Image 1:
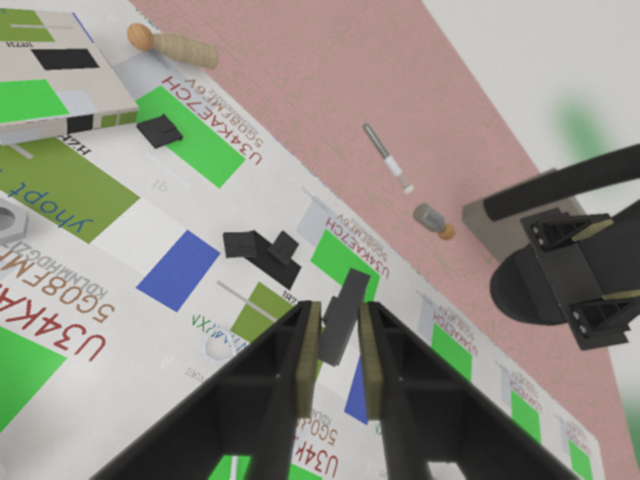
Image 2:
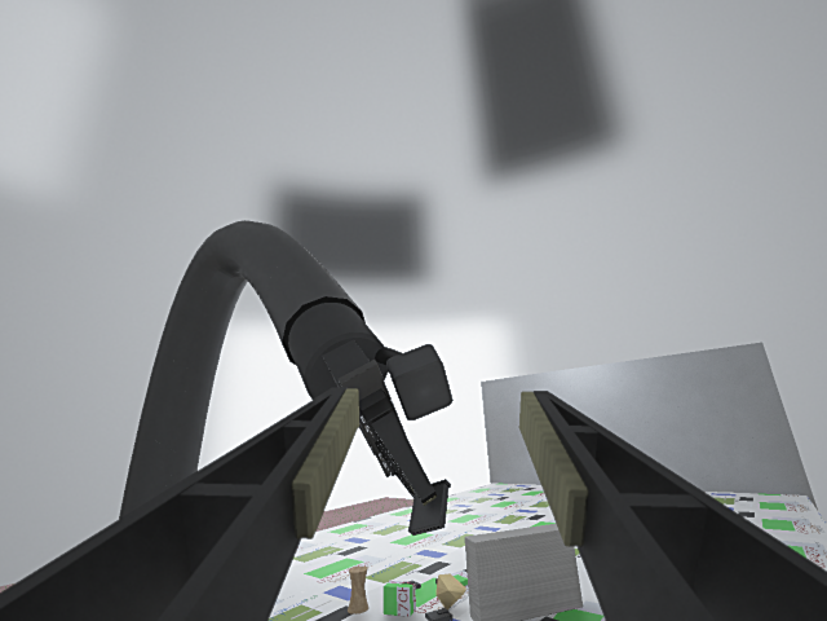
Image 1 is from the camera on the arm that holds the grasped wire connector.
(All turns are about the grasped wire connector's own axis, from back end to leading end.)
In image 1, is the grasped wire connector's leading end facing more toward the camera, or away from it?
away
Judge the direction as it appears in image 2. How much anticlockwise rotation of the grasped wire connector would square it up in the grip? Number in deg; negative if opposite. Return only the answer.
-23
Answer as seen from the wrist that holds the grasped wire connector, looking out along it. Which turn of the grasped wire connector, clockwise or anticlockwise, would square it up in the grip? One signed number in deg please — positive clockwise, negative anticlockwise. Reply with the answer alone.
-23
